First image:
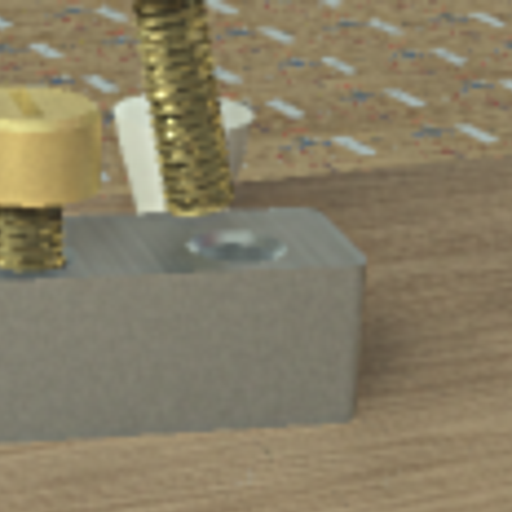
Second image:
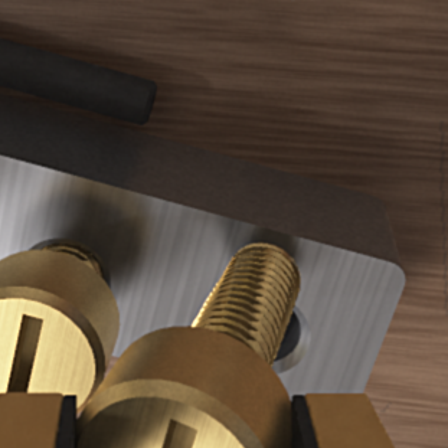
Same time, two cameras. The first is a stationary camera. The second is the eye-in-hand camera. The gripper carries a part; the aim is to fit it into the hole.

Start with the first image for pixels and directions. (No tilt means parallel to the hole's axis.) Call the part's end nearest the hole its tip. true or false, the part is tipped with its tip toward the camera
false

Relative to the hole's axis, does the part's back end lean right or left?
left

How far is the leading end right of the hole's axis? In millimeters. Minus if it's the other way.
-8.4

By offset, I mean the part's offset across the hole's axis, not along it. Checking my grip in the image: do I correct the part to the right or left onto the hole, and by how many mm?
Right, 8.4 mm

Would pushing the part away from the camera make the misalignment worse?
Yes

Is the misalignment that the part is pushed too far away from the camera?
Yes
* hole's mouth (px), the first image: (237, 246)
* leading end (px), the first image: (199, 203)
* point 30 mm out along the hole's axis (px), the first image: (243, 98)
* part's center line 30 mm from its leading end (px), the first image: (177, 61)
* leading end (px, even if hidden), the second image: (264, 275)
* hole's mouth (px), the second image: (262, 335)
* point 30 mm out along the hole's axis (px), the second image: (258, 427)
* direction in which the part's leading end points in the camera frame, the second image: [0.27, -0.27, 0.92]
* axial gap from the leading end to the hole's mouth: 4.2 mm
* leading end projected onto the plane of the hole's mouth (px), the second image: (265, 266)
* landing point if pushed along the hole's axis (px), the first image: (199, 223)

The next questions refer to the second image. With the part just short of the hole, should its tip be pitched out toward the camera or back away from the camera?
Out toward the camera

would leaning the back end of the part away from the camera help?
yes
